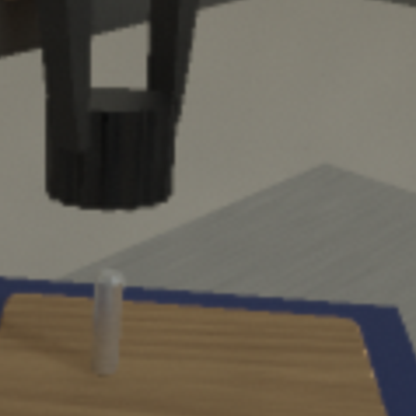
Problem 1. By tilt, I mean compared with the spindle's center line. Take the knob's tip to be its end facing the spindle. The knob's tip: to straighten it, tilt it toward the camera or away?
Away, by 7°.
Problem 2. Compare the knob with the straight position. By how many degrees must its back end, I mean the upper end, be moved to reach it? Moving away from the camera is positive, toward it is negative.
-7°
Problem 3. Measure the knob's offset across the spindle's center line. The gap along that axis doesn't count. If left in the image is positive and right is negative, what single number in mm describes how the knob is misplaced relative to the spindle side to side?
+1.6 mm
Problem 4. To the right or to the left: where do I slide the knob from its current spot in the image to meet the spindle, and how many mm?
To the right, 1.6 mm
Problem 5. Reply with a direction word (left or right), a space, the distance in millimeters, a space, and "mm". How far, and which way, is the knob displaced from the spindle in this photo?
left 1.6 mm
